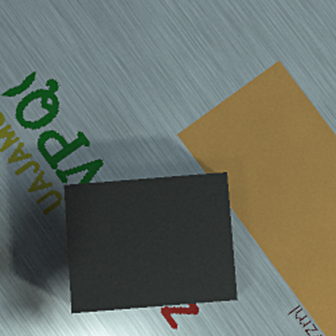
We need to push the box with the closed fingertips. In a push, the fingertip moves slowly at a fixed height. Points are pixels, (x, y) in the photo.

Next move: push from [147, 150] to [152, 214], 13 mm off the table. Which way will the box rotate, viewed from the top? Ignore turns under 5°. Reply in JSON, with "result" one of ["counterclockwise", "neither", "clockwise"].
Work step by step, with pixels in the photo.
In the photo, it goes mostly down.
The center of mass is at [152, 243].
The push's line passes through the center of mass.
Pushing down, through the center of mass, slides it with almost no turn.
Answer: {"result": "neither"}
